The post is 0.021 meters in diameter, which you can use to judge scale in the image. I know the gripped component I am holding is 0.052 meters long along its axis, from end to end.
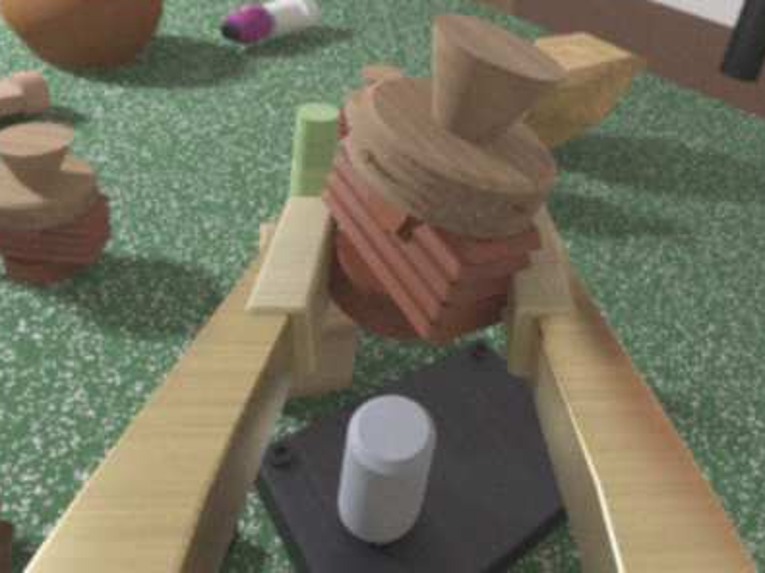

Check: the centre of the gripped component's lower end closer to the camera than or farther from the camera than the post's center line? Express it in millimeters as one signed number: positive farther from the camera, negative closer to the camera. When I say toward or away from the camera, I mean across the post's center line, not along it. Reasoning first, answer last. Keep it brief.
Leading end at (391, 287), post at (393, 427)
Gap along the axis ≈ 50.0 mm
Pushed straight on, it lands at (362, 462)
Its miss has a component of 39.4 px closer to the camera
Scale that way ≈ 3.98 px/mm
Offset = 39.4 / 3.98 = 9.9 mm
Final answer: -9.9

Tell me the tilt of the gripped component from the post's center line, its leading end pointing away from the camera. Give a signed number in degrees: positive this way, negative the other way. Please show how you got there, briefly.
If it were straight, the gripped component would be seen about 49° from end-on
It's seen about 51° from end-on
Its top leans 51 - 49 = 2° farther from the camera, so its leading end points closer to the camera
Final answer: -2

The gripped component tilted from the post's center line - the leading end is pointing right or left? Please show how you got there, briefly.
Leading end at (391, 287)
50 mm back along its center line: (495, 56)
If it were straight, that would be at (431, 40)
The difference has a component of 66.1 px right
At about 6.25 px/mm, that's 66.1 / 6.25 = 10.6 mm
Its top leans asin(10.6 / 50) = 12° that way, so its leading end points left
Final answer: Left

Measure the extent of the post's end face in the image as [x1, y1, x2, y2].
[358, 397, 428, 460]

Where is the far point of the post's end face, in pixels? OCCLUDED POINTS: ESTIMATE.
(398, 397)
